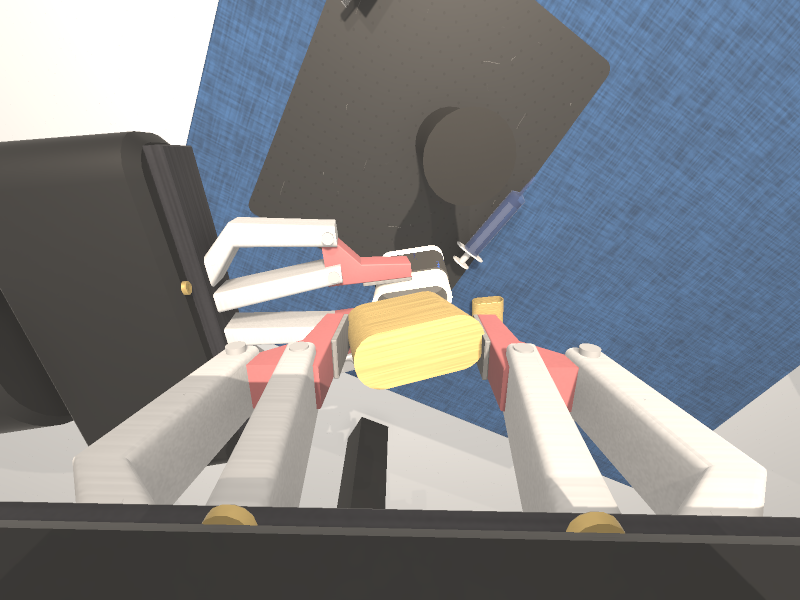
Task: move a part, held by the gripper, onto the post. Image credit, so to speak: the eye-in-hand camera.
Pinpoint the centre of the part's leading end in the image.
(396, 318)
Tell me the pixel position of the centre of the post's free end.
(412, 301)
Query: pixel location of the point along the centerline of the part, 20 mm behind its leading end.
(409, 336)
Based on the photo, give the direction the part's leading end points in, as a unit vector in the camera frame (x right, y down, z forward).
[-0.21, -0.21, 0.95]
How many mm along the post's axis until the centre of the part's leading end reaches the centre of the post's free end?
15 mm
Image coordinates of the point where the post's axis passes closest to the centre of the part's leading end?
(412, 318)
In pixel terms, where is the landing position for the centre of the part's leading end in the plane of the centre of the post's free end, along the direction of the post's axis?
(398, 301)
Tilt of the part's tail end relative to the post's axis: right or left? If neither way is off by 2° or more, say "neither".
right
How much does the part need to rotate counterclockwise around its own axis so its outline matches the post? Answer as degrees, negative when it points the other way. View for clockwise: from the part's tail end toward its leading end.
1
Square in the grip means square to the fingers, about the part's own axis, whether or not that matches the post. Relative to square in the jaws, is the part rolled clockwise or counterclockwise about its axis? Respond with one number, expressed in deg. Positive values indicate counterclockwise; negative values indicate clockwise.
9
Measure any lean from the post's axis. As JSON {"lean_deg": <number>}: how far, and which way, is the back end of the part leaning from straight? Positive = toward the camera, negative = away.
{"lean_deg": 12}
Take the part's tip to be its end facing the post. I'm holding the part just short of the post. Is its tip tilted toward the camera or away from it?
Away from the camera.
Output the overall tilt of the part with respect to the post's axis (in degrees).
18
